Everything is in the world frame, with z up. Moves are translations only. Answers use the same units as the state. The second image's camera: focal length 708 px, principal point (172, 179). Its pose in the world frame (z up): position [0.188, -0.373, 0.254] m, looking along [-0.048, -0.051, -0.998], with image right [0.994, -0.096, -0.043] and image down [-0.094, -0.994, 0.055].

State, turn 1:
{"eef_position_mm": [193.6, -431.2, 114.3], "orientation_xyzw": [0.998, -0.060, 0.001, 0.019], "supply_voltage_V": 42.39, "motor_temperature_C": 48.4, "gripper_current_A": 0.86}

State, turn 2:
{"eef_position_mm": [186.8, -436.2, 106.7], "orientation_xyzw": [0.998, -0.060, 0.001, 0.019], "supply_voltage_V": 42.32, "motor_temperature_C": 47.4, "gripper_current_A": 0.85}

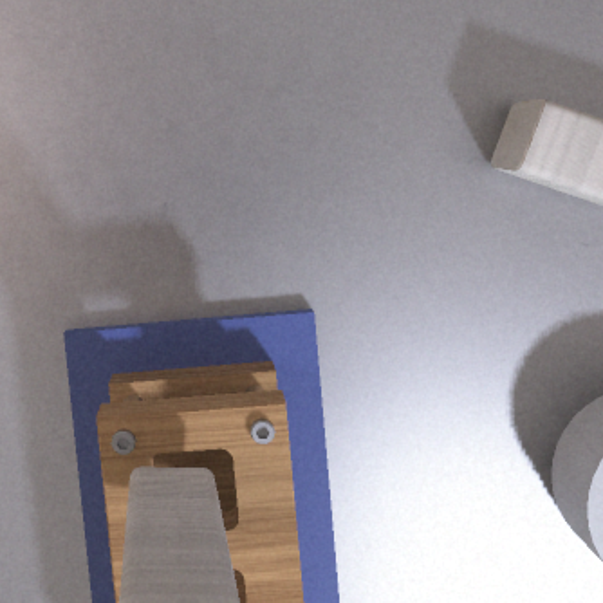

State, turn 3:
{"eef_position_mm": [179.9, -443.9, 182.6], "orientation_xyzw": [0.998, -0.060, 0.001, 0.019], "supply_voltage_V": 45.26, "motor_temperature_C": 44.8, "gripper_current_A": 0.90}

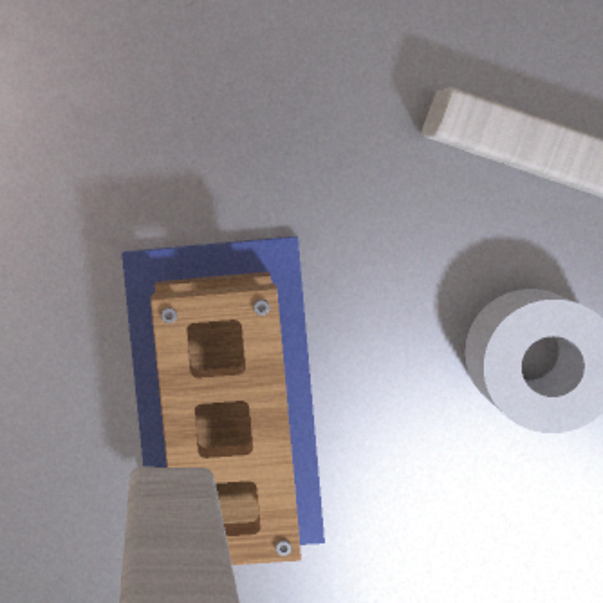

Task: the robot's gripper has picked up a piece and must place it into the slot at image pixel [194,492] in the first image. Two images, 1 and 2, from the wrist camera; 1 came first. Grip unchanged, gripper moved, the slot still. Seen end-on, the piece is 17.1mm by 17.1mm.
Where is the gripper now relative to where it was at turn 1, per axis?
[-13.7, -12.7, 68.3]
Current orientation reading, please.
[0.998, -0.060, 0.001, 0.019]
